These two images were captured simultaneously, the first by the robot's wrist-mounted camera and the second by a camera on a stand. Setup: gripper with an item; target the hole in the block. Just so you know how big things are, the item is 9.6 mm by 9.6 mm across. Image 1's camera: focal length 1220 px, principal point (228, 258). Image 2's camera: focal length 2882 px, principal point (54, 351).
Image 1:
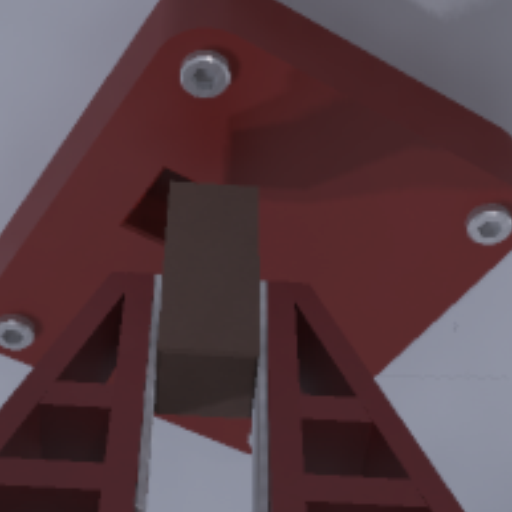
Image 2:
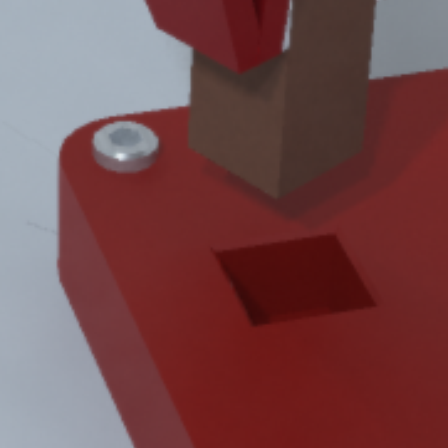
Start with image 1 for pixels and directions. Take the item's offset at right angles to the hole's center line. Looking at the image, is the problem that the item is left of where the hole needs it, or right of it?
It's right of it.

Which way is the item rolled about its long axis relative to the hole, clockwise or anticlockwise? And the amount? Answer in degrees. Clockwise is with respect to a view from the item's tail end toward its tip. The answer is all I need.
Anticlockwise, 28°

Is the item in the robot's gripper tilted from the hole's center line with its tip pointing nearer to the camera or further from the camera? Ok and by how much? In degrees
0°

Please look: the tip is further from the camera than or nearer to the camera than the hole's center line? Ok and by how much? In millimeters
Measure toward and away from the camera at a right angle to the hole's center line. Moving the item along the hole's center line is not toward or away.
Nearer, 6.0 mm

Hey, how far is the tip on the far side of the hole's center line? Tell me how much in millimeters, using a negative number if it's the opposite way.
-6.0

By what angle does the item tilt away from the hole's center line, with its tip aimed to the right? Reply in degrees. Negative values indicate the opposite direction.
0
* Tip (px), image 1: (212, 215)
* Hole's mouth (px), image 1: (180, 215)
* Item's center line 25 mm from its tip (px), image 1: (205, 385)
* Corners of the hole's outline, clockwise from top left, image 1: (165, 170), (238, 205), (195, 257), (123, 224)
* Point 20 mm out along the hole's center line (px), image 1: (172, 338)
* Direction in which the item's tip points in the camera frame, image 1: [0.02, -0.68, 0.73]
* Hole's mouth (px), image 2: (295, 274)
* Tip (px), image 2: (274, 152)
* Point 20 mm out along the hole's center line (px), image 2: (312, 54)
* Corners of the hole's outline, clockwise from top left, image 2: (215, 247), (334, 228), (378, 302), (255, 322)
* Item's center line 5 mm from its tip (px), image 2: (278, 98)
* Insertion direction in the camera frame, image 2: [-0.01, 0.78, 0.62]
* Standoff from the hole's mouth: 6.7 mm
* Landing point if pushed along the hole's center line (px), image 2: (269, 222)
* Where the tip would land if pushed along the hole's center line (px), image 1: (213, 177)
